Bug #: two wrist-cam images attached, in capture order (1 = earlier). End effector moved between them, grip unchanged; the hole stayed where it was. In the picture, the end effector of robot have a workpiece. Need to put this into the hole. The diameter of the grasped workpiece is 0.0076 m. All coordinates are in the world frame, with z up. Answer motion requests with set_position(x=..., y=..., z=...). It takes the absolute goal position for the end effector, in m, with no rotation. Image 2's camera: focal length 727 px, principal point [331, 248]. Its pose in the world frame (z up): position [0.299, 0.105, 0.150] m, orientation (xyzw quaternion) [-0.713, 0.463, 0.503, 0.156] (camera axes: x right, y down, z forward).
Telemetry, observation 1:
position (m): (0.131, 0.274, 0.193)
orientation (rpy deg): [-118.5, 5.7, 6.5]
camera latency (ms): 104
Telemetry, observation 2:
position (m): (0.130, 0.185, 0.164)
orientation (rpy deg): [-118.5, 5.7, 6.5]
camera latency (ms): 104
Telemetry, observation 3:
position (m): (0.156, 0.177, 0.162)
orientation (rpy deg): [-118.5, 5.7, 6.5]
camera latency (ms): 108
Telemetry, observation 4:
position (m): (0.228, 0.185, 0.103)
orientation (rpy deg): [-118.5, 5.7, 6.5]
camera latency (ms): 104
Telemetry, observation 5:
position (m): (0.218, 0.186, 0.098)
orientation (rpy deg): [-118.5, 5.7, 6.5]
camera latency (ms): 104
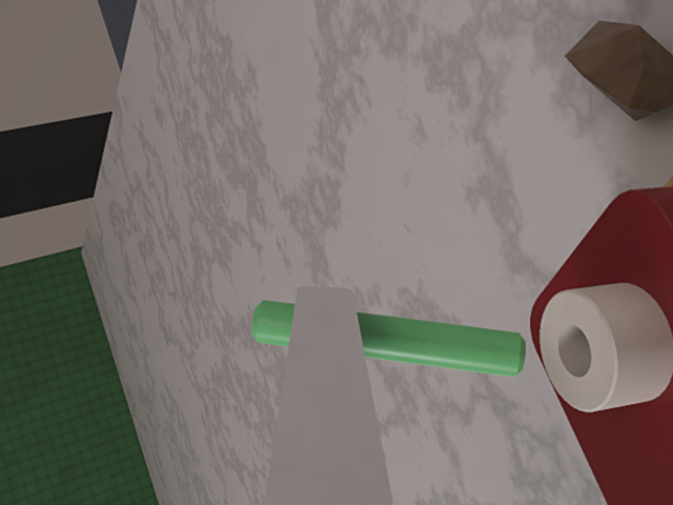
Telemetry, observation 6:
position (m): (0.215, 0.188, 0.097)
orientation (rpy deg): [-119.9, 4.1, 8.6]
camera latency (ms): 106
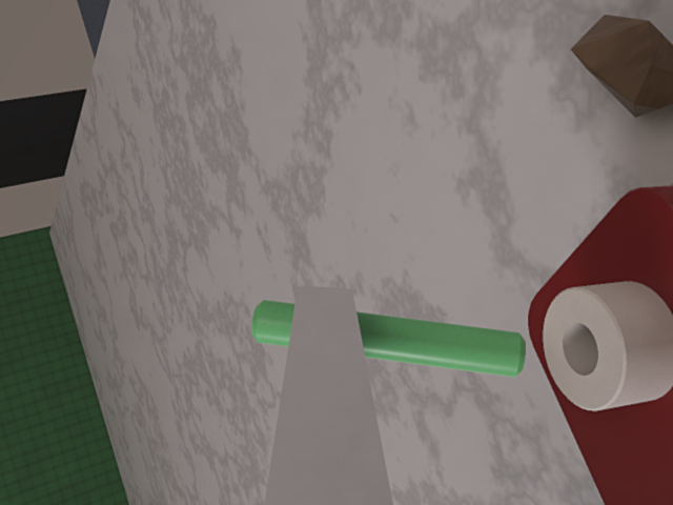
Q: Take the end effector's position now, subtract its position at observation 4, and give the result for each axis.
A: (-0.013, 0.003, -0.006)

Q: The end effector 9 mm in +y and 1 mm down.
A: set_position(x=0.215, y=0.197, z=0.096)
